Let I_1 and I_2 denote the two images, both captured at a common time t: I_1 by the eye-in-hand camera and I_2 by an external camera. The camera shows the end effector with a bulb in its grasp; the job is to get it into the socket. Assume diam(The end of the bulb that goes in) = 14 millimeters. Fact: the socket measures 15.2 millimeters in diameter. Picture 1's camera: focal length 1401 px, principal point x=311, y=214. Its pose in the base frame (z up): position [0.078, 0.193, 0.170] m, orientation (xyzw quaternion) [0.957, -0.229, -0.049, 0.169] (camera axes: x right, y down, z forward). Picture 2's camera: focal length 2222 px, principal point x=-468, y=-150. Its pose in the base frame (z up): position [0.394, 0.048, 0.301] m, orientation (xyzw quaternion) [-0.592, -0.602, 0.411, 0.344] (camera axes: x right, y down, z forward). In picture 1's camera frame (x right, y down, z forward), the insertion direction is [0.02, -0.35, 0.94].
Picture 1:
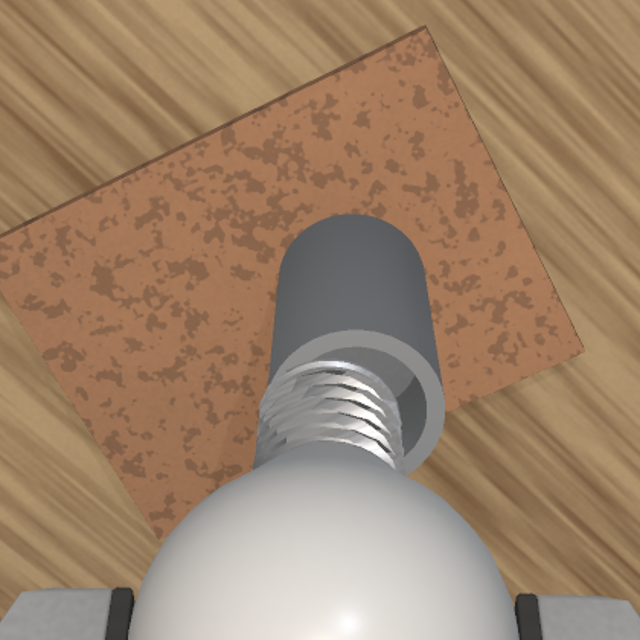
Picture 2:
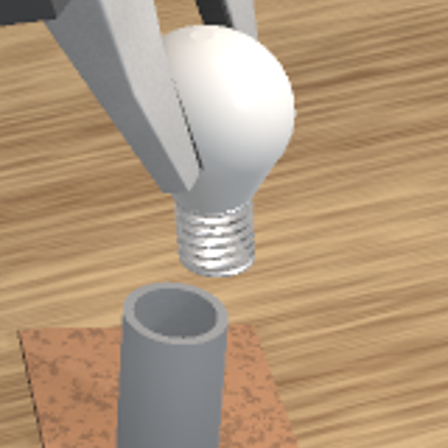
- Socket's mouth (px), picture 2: x=175, y=312
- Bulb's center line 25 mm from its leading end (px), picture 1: x=325, y=595
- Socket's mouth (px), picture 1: x=355, y=411
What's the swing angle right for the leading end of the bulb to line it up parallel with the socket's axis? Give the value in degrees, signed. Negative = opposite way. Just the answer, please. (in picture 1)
-1
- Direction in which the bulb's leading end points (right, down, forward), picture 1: [0.03, -0.45, 0.89]
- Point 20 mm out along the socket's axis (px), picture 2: x=181, y=224
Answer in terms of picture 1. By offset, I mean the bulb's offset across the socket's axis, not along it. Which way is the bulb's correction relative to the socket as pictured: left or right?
Right
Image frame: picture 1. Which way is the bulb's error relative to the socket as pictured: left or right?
Left
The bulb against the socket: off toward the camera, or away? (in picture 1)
toward the camera
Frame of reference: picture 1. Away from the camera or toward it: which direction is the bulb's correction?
Away from the camera.
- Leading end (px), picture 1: x=329, y=415
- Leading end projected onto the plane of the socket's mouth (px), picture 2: x=212, y=313
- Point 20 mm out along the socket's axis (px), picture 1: x=358, y=514
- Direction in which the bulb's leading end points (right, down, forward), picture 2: [0.16, 0.92, 0.36]
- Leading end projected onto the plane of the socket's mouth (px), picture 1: x=330, y=358
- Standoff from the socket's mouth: 12 mm
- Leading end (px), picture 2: x=216, y=258
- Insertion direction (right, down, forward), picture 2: [0.07, 0.90, 0.42]
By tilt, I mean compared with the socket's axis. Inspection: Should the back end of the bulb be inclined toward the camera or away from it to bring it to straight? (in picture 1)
The back end should be inclined 7° toward the camera.
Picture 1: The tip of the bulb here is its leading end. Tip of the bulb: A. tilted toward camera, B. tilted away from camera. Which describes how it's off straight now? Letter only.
A
